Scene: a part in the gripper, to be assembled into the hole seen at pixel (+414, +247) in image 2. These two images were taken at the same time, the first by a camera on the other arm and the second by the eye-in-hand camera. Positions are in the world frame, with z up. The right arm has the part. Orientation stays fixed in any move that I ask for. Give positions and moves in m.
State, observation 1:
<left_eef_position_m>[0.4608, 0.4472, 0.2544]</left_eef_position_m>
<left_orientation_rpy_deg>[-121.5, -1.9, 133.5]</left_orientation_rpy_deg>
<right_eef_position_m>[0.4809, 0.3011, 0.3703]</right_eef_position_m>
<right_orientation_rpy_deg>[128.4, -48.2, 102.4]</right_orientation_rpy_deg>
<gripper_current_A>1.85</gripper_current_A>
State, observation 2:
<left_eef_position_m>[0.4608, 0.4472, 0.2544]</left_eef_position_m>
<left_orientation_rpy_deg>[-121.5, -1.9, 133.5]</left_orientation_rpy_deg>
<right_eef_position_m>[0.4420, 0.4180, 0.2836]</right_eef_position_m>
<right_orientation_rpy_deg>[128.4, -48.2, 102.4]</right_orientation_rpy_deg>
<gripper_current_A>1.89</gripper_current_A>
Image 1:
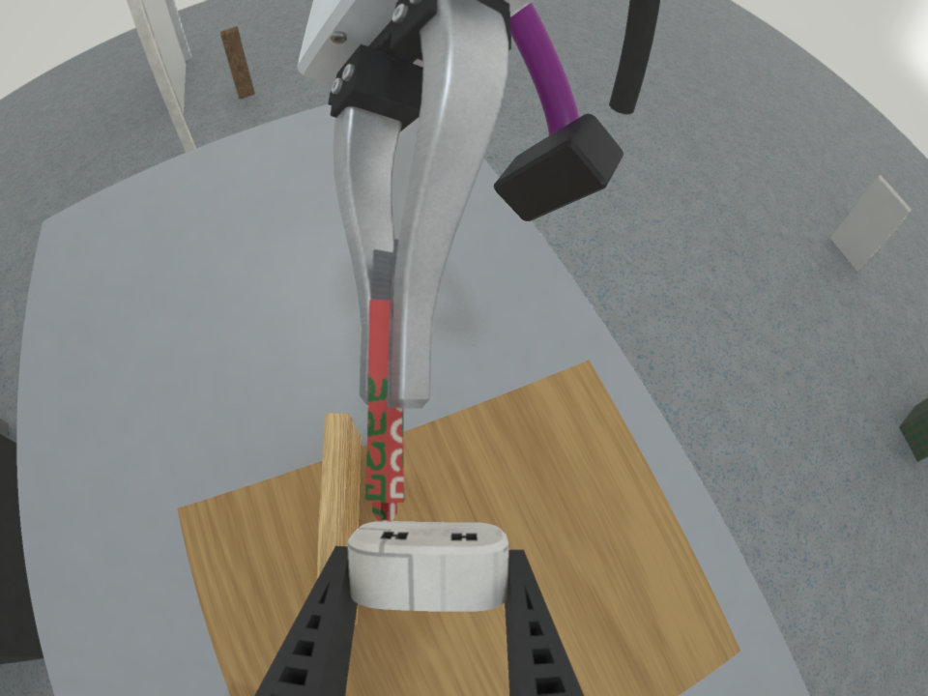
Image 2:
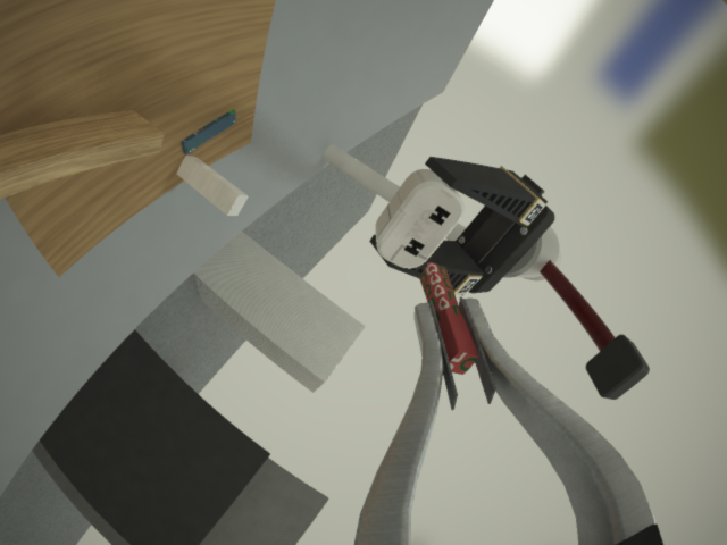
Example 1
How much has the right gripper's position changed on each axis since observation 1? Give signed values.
[-0.0389, 0.1169, -0.0867]
